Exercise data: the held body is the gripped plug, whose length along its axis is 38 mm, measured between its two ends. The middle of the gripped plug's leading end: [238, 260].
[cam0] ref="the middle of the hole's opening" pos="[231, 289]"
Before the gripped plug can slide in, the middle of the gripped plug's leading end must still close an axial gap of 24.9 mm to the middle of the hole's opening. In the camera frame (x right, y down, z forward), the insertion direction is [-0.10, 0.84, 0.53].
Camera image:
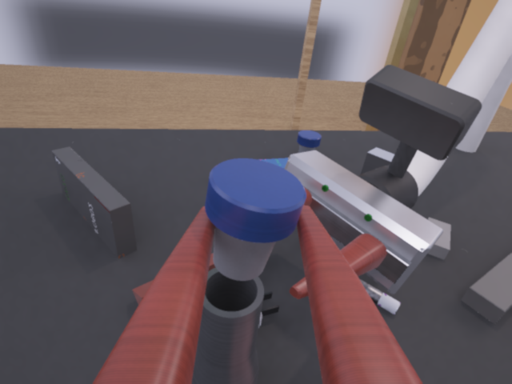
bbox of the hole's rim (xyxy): [204, 269, 257, 311]
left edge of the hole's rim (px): [204, 287]
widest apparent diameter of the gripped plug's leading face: 52 px
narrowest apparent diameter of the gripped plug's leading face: 37 px
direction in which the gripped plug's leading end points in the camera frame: [-0.21, 0.83, 0.52]
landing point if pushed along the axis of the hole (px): [235, 301]

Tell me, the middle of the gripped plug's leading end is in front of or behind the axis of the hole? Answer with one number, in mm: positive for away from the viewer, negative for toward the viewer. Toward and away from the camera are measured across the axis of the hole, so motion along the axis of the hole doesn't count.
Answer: -6.5

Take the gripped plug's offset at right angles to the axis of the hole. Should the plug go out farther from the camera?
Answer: Yes

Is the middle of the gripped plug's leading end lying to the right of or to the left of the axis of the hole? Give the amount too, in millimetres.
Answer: right, 2.2 mm

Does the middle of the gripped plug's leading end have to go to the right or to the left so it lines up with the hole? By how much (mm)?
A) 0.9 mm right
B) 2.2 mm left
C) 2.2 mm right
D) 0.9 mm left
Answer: B

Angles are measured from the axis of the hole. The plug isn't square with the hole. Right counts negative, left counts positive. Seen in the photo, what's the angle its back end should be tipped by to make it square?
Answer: 6.5°

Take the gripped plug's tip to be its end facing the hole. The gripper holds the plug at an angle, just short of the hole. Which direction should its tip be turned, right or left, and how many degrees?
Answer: Right, 6.5 degrees
